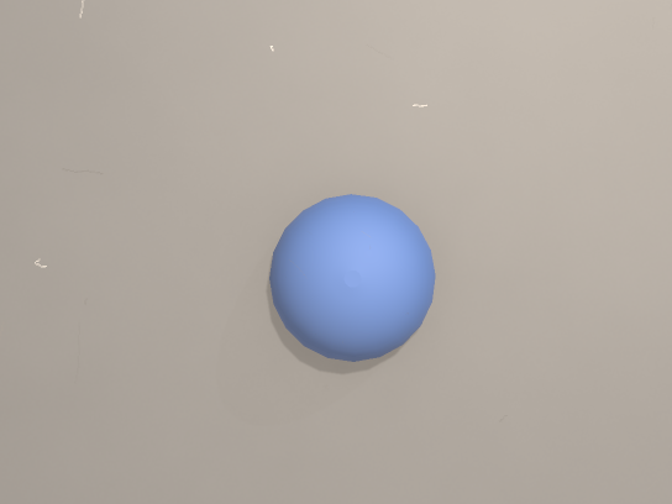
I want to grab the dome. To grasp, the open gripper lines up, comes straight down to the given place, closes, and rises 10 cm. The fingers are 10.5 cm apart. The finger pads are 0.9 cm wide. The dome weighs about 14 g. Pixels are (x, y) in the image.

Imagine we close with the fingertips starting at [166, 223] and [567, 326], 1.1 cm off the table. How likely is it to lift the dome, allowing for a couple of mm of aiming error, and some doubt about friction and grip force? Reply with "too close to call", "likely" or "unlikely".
too close to call
